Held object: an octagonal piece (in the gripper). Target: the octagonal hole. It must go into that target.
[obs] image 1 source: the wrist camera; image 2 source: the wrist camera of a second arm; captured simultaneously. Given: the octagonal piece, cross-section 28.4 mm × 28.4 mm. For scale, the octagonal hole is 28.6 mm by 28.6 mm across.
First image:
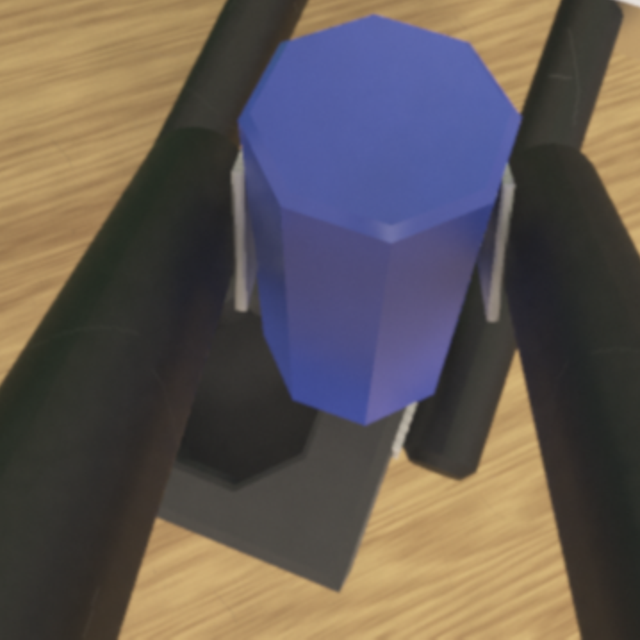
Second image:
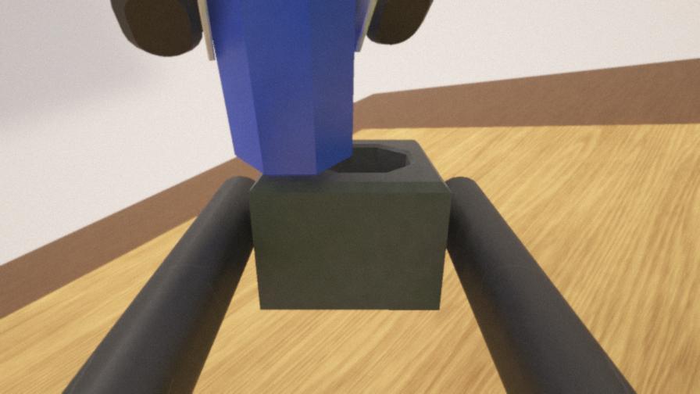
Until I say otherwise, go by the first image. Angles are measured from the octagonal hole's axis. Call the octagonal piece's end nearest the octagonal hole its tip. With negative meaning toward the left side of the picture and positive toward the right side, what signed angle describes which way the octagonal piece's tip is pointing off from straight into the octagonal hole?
-4.7°
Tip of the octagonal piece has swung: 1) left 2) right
1
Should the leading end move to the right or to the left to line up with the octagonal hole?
Left
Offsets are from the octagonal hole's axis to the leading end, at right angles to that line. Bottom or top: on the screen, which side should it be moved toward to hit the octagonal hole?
bottom
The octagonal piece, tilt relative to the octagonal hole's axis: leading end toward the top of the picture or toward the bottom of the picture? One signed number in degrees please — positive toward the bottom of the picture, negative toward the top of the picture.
15.0
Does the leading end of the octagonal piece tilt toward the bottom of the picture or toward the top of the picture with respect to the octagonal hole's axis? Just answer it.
Down
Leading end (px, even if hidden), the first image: (359, 334)
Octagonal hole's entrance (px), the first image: (235, 386)
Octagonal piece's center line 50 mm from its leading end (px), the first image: (377, 157)
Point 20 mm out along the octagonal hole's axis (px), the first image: (211, 373)
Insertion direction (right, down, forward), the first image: [0.02, 0.31, 0.95]
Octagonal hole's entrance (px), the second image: (360, 156)
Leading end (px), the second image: (296, 147)
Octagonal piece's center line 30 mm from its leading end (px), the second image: (286, 21)
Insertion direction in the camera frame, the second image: [0.00, 0.93, 0.37]
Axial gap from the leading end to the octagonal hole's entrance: 7 mm
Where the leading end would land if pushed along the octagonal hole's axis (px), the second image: (297, 171)
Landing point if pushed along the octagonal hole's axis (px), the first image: (361, 340)
